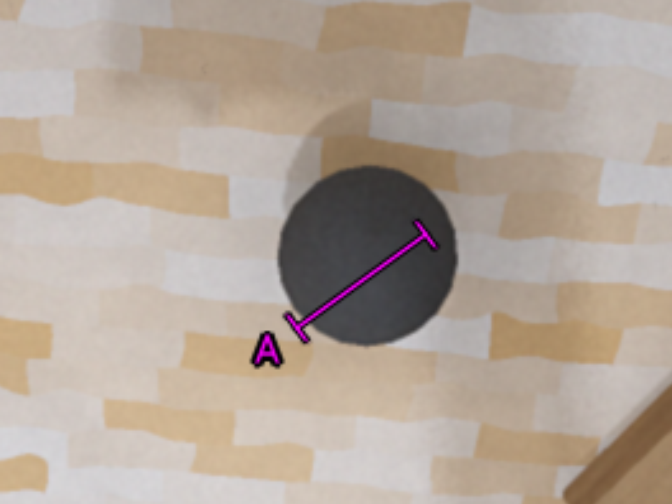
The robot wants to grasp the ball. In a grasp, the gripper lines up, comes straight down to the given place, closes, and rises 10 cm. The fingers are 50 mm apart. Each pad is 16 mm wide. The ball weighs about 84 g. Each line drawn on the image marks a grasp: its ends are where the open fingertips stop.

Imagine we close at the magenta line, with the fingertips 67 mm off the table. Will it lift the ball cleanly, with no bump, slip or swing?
No
